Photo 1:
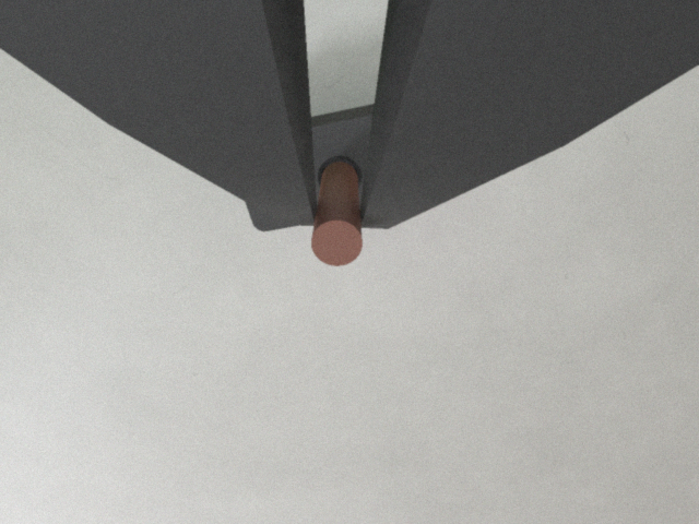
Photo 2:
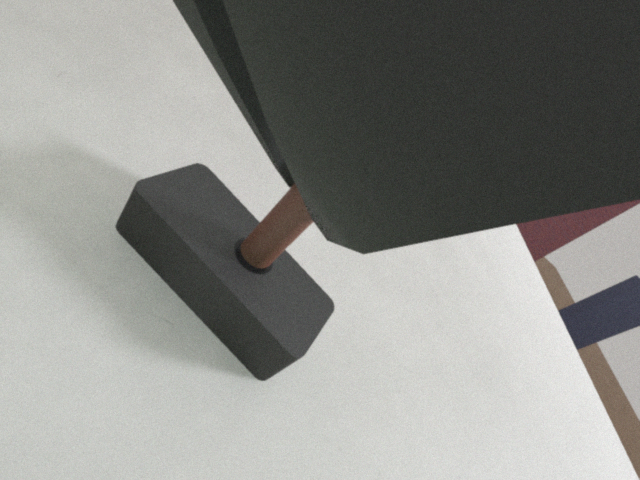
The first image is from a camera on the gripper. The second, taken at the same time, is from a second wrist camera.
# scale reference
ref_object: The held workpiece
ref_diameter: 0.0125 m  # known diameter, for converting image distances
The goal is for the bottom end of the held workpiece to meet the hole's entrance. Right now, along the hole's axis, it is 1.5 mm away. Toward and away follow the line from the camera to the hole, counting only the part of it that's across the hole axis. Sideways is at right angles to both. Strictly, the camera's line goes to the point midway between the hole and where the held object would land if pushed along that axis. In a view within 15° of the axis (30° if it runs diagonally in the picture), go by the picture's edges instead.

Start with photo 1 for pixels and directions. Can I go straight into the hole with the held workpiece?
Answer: Yes. It's lined up and straight, so slide it straight in.
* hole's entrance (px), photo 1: (339, 177)
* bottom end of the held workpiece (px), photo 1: (339, 179)
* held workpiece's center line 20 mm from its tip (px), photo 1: (338, 200)
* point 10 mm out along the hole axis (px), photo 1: (339, 187)
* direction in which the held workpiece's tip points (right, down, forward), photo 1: [-0.01, -0.50, 0.86]
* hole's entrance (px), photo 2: (254, 255)
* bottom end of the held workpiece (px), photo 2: (256, 253)
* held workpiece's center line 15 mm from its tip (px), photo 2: (279, 229)
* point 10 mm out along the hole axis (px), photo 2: (269, 239)
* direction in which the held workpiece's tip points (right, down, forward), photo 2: [-0.61, 0.56, 0.56]
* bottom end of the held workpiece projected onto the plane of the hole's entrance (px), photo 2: (254, 255)
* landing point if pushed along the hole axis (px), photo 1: (339, 177)
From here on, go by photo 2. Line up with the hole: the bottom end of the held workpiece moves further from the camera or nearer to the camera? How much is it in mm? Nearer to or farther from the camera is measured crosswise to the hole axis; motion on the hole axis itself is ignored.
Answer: 0.0 mm
